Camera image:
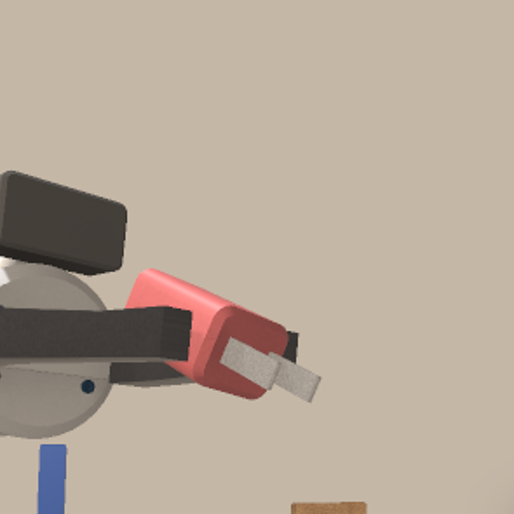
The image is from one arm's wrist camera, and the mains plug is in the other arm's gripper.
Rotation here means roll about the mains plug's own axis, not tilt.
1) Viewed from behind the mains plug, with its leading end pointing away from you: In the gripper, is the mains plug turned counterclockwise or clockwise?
Counterclockwise
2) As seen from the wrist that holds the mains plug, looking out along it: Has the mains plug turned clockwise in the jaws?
No
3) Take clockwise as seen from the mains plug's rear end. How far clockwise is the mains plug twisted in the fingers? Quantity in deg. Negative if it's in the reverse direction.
-8
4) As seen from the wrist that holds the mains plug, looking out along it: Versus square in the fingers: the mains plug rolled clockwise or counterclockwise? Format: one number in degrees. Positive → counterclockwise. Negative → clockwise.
8
